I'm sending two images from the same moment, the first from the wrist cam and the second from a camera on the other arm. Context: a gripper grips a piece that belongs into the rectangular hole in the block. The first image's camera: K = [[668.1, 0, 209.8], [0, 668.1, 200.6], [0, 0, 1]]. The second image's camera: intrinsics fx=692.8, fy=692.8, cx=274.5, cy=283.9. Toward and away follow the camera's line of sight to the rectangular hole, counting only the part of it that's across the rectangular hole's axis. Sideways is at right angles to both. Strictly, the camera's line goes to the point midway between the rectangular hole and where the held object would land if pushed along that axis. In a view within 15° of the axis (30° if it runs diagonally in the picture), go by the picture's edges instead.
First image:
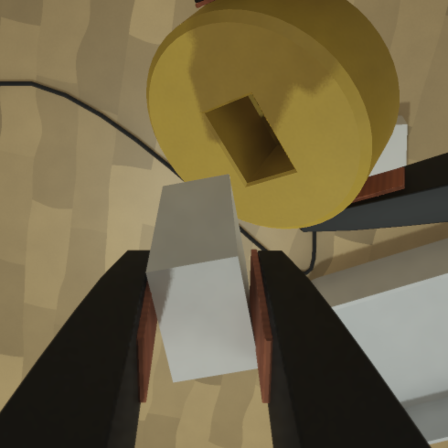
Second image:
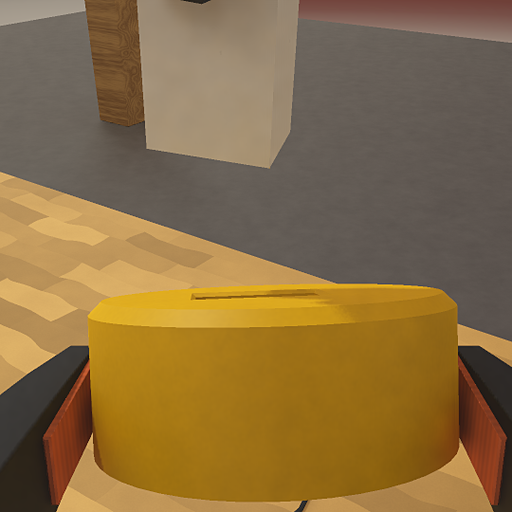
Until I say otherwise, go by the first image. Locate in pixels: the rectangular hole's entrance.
x=248, y=142
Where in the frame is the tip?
x=204, y=223
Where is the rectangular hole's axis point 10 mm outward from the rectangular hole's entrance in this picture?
x=229, y=163
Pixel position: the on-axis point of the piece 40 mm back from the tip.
x=204, y=315
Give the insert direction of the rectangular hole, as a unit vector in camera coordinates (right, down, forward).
[0.47, -0.56, 0.68]
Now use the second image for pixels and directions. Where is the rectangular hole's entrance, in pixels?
x=258, y=293
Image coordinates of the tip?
x=220, y=139
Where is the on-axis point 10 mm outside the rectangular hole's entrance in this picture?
x=256, y=233
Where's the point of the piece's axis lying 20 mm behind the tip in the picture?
x=221, y=15
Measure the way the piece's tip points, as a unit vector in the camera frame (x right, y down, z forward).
[-0.05, 0.80, 0.60]
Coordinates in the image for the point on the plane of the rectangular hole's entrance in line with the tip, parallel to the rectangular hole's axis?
x=226, y=294
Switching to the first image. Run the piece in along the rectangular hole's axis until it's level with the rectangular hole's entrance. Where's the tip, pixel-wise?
x=254, y=162
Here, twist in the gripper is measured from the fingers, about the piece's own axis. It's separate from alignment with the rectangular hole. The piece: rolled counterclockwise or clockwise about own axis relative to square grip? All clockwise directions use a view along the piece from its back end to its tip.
counterclockwise
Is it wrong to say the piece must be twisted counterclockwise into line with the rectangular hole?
No
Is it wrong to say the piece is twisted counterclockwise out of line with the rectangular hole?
Yes
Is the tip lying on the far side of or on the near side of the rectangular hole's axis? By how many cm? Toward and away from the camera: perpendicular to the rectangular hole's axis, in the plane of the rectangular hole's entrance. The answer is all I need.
far side, 0.35 cm
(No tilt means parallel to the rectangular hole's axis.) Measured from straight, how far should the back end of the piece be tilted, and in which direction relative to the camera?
31.6°, away from the camera
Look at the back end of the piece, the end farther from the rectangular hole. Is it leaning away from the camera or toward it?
Toward it
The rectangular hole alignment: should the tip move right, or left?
left
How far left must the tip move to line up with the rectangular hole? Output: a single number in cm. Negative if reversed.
0.43
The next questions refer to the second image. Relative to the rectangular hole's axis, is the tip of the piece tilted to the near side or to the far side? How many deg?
far side, 33.8 deg
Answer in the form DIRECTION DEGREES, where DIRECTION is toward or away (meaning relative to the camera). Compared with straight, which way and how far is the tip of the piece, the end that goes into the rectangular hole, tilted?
away 33.8
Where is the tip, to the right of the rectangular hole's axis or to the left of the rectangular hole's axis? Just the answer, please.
left
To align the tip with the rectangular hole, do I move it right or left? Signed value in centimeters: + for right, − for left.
0.55
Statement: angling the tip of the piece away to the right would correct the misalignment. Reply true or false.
true
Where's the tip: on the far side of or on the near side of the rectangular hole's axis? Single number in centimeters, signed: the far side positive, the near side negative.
0.11
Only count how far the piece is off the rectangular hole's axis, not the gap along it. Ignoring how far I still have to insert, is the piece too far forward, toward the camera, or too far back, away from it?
It's too far back.
